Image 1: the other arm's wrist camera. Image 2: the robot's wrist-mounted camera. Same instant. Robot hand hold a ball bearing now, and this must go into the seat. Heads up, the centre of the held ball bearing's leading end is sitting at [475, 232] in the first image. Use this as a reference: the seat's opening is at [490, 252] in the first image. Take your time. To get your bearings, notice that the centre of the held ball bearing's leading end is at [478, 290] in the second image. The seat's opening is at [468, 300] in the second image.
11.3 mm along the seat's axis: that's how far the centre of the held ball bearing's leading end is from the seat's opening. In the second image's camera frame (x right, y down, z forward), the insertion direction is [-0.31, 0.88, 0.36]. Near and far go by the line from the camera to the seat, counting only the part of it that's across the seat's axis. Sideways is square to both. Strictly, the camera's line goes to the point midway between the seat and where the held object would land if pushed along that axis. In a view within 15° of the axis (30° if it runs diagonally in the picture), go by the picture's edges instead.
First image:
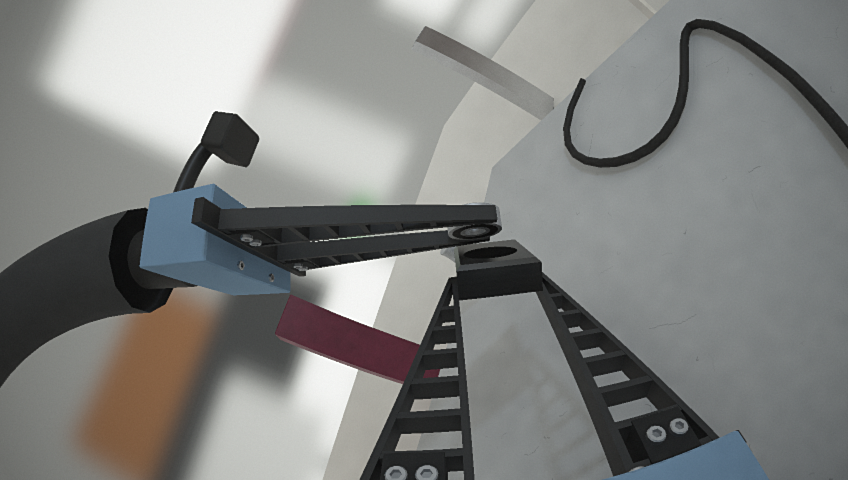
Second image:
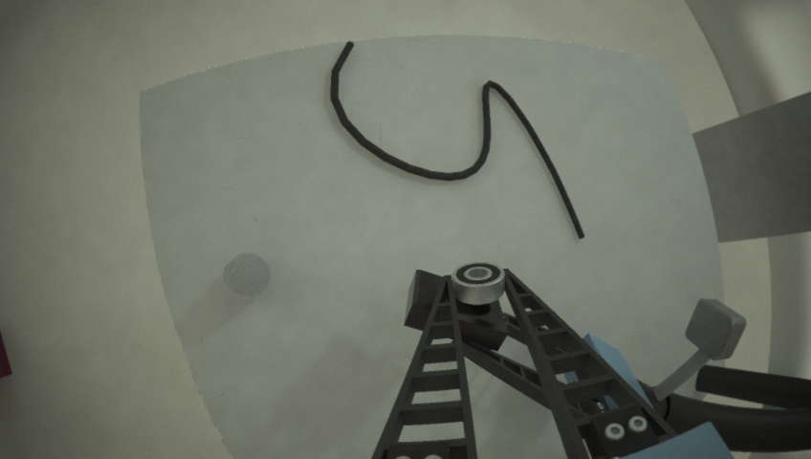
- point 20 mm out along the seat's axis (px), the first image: [486, 213]
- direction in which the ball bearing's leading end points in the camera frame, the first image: [0.07, 0.96, -0.28]
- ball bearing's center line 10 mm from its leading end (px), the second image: [478, 273]
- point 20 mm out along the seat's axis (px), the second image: [482, 270]
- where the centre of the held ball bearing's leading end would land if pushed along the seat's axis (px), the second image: [470, 307]
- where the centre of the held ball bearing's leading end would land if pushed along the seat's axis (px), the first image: [477, 253]
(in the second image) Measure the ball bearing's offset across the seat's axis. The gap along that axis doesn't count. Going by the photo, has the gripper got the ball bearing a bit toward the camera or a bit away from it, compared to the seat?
A bit toward the camera, 6 mm.
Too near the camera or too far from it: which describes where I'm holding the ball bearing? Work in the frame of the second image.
Too near the camera.
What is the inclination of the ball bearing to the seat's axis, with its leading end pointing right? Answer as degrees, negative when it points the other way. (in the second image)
24
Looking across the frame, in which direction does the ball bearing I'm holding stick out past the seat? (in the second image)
To the right.
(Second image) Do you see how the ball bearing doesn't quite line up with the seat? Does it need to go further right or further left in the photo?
It needs to go further left.
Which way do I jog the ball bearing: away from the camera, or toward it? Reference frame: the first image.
away
